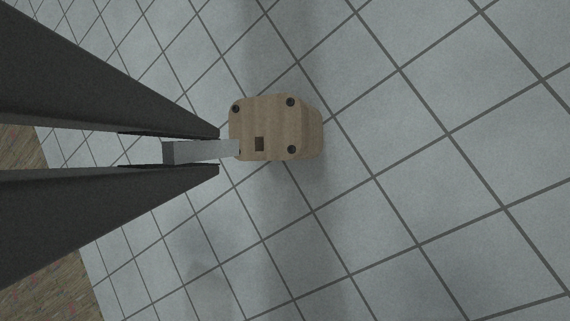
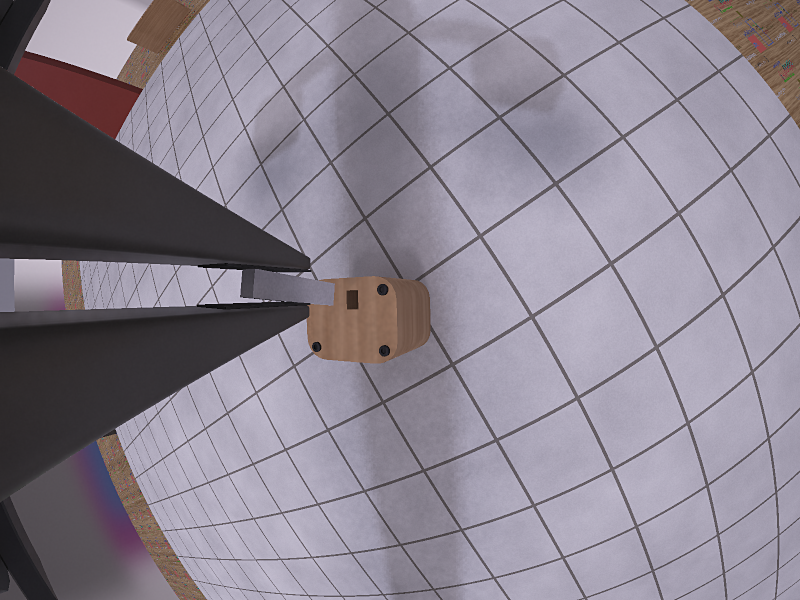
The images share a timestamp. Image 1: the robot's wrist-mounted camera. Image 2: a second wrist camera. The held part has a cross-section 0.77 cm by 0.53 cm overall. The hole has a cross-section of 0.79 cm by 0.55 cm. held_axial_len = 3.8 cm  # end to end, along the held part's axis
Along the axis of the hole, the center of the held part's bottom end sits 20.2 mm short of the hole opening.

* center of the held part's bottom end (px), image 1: (234, 147)
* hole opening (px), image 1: (259, 143)
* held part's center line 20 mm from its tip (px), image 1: (205, 149)
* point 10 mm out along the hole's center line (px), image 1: (249, 143)
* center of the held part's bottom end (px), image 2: (327, 294)
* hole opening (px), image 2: (352, 299)
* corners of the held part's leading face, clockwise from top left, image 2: (322, 283), (334, 283), (333, 305), (321, 304)
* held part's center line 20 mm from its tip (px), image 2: (290, 289)
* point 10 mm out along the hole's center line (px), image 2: (338, 300)
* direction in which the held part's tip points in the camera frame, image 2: [0.40, 0.07, 0.91]
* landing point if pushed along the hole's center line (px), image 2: (356, 294)
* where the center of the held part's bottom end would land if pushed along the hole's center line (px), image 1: (255, 148)
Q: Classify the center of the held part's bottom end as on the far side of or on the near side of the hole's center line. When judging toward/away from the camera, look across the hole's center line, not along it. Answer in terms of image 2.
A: near side
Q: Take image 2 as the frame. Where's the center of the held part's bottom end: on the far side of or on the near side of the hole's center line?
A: near side
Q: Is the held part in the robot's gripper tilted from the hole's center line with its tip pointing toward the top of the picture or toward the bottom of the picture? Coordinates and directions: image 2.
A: down
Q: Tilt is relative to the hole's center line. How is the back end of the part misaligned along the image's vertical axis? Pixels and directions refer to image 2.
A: Tilted up
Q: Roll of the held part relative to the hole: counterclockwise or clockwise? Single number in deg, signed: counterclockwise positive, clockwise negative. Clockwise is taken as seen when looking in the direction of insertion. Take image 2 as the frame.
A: -3
